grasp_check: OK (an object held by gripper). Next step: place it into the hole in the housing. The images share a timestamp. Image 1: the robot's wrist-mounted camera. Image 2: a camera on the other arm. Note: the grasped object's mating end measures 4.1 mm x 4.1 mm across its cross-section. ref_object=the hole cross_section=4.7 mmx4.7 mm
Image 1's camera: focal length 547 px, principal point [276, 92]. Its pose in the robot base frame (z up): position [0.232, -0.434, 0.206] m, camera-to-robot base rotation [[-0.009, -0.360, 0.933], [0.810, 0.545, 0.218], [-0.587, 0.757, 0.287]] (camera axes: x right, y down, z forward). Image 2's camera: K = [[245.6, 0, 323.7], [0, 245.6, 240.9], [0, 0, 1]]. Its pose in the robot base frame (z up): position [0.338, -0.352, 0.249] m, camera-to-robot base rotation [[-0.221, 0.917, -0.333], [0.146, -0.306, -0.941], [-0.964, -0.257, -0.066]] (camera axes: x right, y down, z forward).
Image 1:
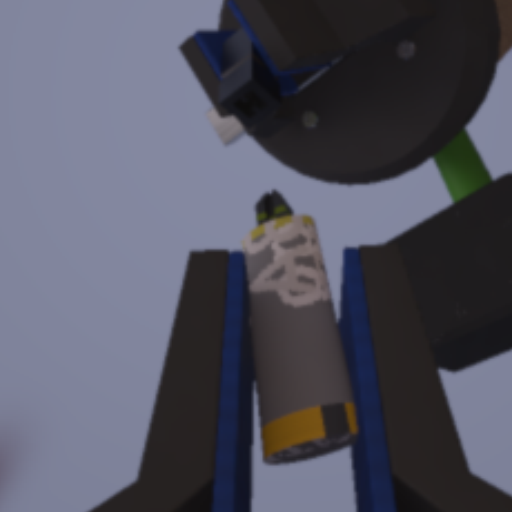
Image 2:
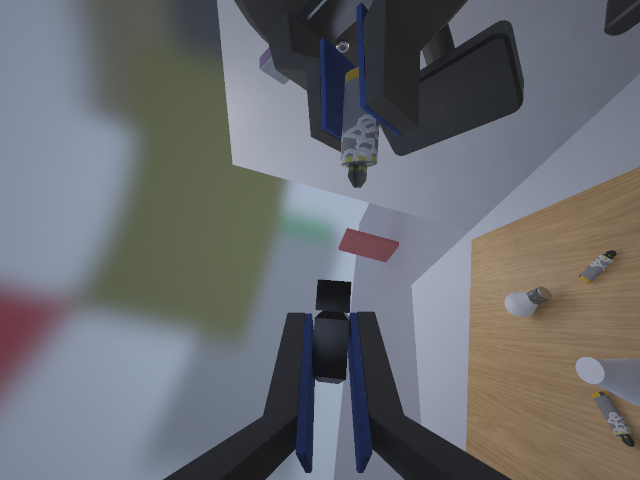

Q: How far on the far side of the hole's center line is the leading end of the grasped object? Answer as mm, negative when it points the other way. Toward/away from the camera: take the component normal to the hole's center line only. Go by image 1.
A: -3.0
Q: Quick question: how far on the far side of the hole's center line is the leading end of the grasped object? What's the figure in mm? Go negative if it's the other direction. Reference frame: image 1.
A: -3.0
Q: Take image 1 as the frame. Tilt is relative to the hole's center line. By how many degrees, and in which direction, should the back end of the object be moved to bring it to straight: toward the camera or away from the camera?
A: 5.8°, toward the camera
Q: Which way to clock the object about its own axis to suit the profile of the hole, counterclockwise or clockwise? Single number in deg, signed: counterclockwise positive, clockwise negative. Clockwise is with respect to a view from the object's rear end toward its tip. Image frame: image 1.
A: 16.7
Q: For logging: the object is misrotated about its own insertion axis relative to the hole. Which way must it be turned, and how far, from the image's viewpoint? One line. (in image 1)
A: counterclockwise 16.7 degrees
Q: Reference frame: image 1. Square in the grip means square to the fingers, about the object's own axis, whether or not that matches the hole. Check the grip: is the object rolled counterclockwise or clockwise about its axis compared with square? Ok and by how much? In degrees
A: counterclockwise, 21.2 degrees
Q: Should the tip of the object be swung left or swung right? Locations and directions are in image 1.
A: It should be swung right.
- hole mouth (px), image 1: [250, 104]
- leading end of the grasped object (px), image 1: [272, 194]
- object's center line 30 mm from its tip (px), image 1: [309, 427]
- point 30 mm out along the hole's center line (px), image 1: [251, 232]
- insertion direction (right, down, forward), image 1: [-0.04, -0.57, 0.82]
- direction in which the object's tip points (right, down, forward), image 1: [-0.13, -0.65, 0.75]
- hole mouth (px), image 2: [335, 280]
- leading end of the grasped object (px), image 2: [356, 187]
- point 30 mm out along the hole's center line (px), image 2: [342, 172]
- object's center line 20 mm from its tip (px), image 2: [360, 115]
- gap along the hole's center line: 25.8 mm
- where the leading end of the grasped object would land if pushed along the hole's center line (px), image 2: [351, 281]
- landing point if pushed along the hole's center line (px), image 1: [266, 91]
